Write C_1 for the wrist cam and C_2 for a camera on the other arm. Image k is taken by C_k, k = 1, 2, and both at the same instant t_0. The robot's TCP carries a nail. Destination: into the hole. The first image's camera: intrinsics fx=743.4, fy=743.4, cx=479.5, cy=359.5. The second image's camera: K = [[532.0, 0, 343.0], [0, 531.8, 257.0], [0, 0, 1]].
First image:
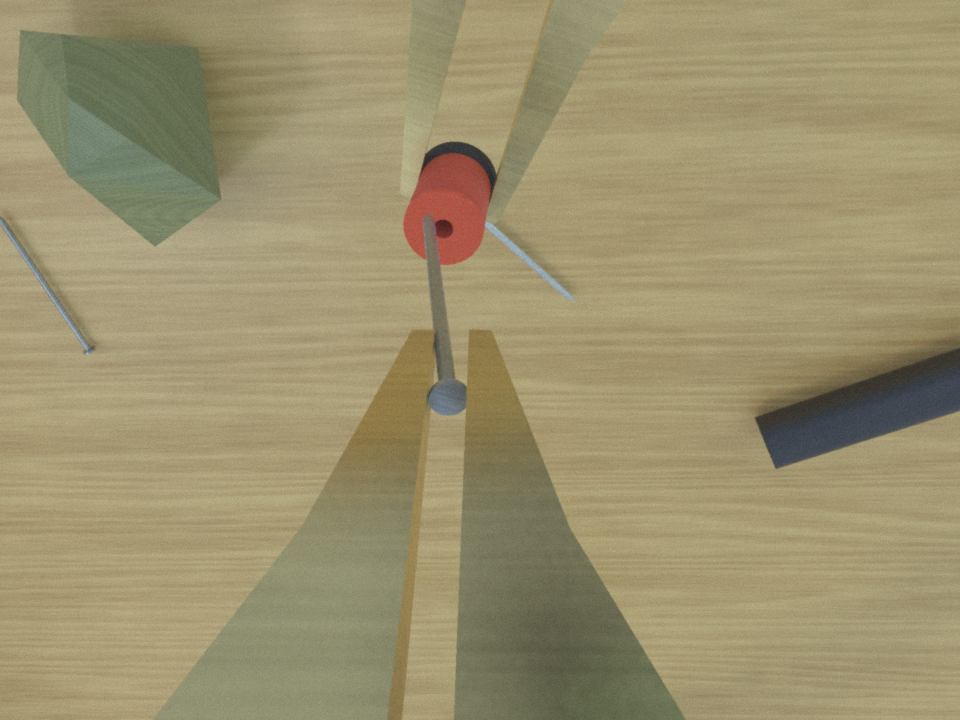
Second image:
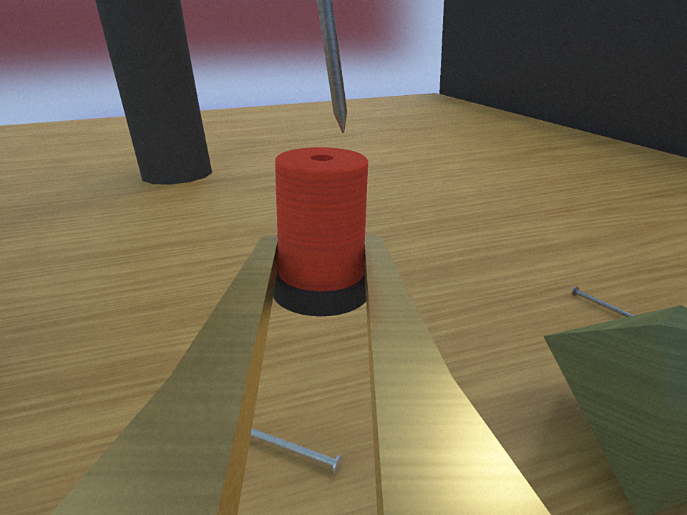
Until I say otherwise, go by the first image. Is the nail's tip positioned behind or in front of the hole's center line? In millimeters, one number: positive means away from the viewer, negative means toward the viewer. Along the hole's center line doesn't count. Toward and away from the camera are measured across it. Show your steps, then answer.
The first image: leading end at (427, 214), hole at (443, 228)
The second image: leading end at (343, 132), hole at (321, 157)
Let g be the gap along the axis, d the offset away from the first image's camera, and s the offset to the right in the first image
s ≈ -4.2 mm
In the first image it looks -2.0 mm out along the axis: 0.42 g + 0.91 d + 0.03 s = -2.0
In the second image it looks 4.6 mm out along the axis: 0.97 g + 0.25 d + 0.01 s = 4.6
Solving: g = 6.0 mm, d = -4.8 mm
So: -4.8
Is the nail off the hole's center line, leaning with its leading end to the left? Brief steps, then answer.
Leading end at (427, 214)
50 mm back along its center line: (440, 328)
If it were straight, that would be at (386, 336)
The difference has a component of 49.8 px to the right
At about 6.31 px/mm, that's 49.8 / 6.31 = 7.9 mm
Its rear end leans asin(7.9 / 50) = 9° that way, so its leading end points to the left
So: Yes
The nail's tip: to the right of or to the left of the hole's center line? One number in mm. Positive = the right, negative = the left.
-4.2
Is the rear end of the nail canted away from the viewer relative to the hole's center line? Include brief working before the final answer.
Leading end at (427, 214)
50 mm back along its center line: (440, 328)
If it were straight, that would be at (386, 336)
The difference has a component of 20.4 px toward the viewer
At about 5.28 px/mm, that's 20.4 / 5.28 = 3.9 mm
Its rear end leans asin(3.9 / 50) = 4° that way, so its leading end points away from the viewer
So: No
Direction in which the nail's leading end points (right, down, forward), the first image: [-0.10, -0.53, 0.84]
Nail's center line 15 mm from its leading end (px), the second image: (331, 46)
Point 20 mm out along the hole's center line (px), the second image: (322, 49)
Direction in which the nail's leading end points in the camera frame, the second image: [0.14, 0.86, 0.49]
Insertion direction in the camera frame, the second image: [-0.02, 0.91, 0.42]
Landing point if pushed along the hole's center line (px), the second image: (342, 165)
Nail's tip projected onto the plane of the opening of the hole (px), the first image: (431, 203)
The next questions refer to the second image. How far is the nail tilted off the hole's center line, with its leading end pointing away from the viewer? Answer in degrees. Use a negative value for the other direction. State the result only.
4
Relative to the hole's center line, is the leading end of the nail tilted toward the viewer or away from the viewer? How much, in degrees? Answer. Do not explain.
4° away
